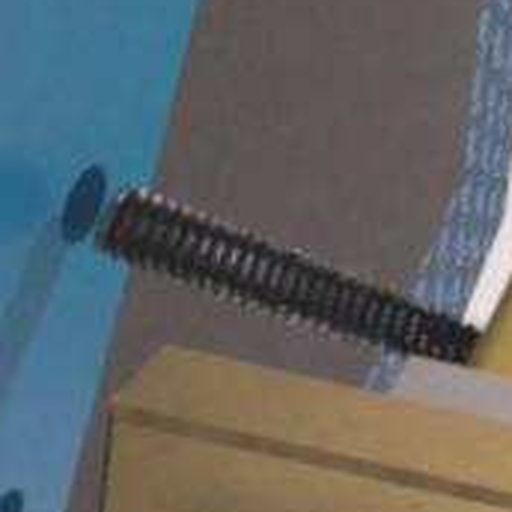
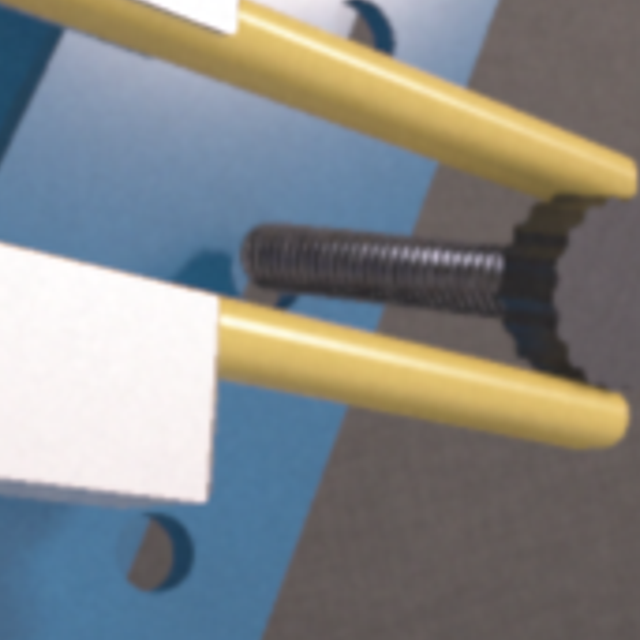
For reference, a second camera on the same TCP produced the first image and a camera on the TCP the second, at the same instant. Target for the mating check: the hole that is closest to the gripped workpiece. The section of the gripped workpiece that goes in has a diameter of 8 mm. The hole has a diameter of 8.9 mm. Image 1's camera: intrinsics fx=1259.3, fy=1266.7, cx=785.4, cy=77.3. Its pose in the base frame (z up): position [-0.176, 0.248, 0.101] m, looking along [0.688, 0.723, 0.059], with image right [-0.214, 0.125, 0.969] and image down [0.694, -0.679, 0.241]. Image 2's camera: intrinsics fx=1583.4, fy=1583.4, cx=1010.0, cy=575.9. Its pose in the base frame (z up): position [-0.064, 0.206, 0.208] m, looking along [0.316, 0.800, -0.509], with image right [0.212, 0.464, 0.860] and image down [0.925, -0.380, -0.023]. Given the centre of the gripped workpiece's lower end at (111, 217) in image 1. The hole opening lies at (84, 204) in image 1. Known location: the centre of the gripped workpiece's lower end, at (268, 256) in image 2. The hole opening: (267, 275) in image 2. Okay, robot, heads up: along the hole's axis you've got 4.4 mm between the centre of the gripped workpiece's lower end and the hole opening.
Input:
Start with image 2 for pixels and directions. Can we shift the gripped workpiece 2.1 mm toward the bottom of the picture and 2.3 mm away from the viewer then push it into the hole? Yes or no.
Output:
No. Swing the gripped workpiece's rear end 11° toward the top of the picture, pivoting on its tip. Then make that move, and guide it straight in.
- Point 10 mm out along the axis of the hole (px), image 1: (177, 226)
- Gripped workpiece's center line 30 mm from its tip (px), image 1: (384, 320)
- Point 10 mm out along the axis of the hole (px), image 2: (322, 265)
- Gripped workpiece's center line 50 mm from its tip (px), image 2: (594, 292)
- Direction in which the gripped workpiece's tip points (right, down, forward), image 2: [-0.87, -0.17, 0.47]
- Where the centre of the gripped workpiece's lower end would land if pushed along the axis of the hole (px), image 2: (245, 261)
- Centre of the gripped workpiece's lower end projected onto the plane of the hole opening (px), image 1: (70, 207)
